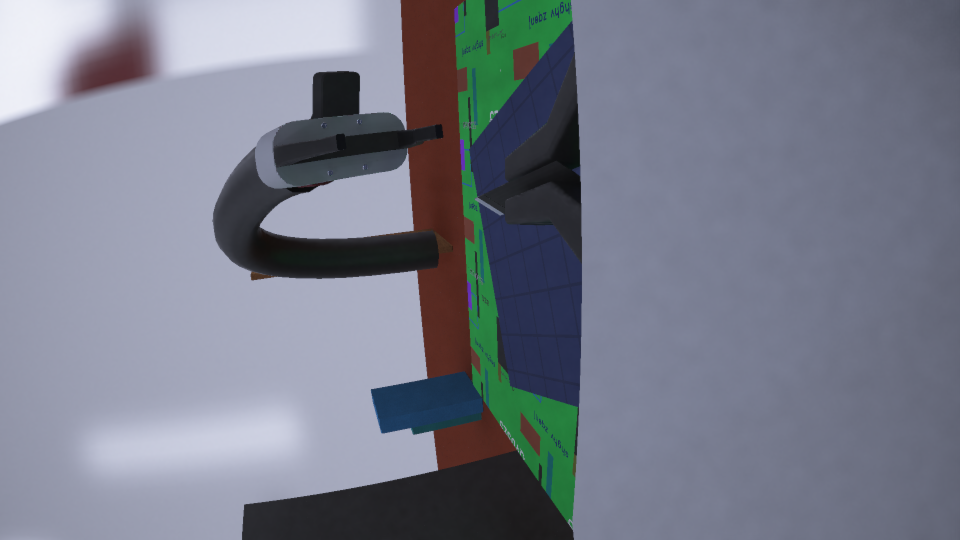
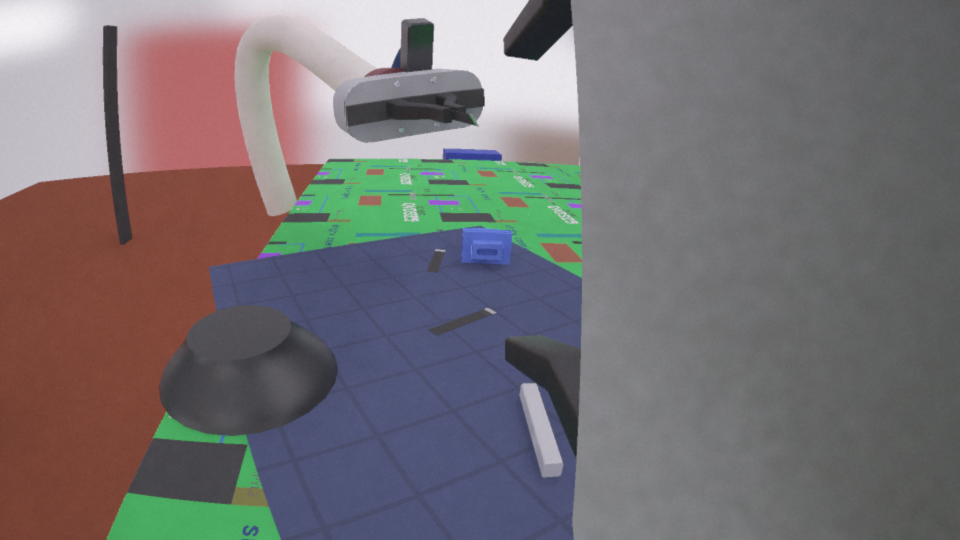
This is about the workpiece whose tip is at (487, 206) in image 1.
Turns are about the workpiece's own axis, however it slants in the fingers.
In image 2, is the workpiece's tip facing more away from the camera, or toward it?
toward
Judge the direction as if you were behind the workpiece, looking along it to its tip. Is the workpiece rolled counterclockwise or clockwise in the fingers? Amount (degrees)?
clockwise, 29°
